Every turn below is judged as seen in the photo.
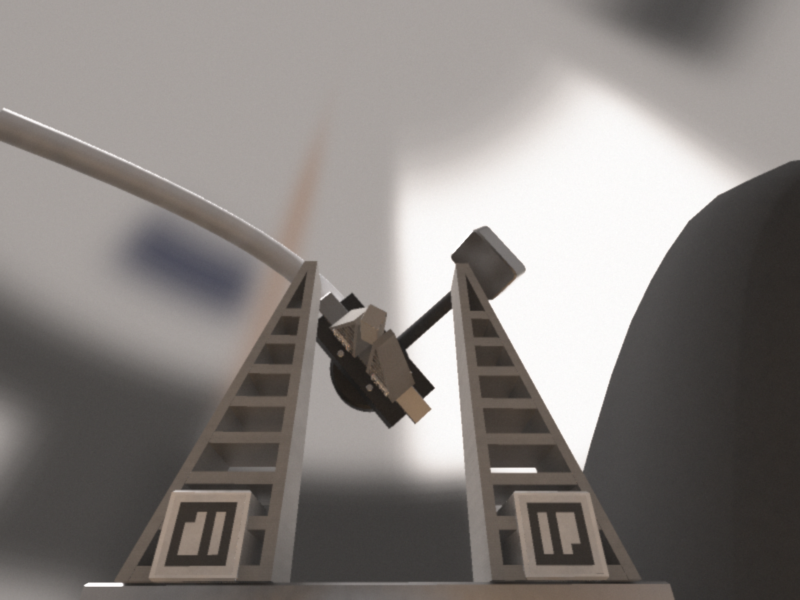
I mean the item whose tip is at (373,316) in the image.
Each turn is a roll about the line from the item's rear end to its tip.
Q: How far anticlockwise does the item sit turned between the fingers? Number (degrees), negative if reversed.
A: 21
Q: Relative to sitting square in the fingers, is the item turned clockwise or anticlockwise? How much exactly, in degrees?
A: anticlockwise, 21°
